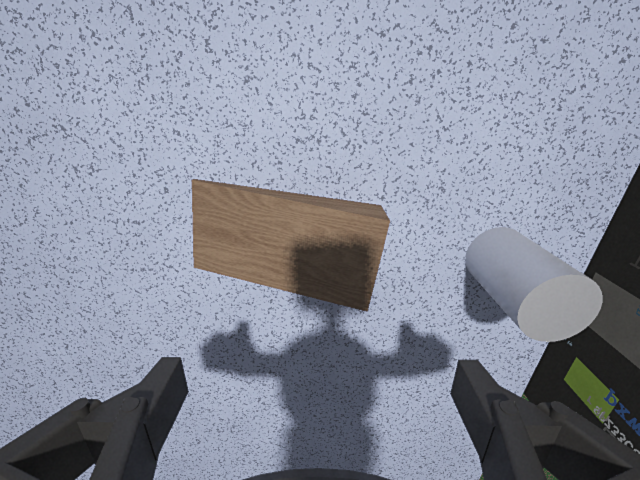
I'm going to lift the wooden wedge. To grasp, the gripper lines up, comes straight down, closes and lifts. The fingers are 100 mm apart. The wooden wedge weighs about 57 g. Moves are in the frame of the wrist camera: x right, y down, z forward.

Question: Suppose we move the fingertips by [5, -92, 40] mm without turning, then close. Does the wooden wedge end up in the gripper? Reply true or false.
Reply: false

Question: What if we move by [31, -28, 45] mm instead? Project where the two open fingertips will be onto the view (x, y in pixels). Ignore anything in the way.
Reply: [282, 283] and [475, 284]

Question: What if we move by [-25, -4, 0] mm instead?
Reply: [118, 364] and [386, 366]

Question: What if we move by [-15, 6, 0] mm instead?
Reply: [146, 391] and [414, 393]

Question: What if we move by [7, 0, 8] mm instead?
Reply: [212, 366] and [463, 368]

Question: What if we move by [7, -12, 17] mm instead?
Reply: [219, 330] and [454, 332]

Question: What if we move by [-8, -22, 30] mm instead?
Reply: [195, 301] and [409, 302]

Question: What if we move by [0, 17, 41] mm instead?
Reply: [220, 374] and [419, 375]
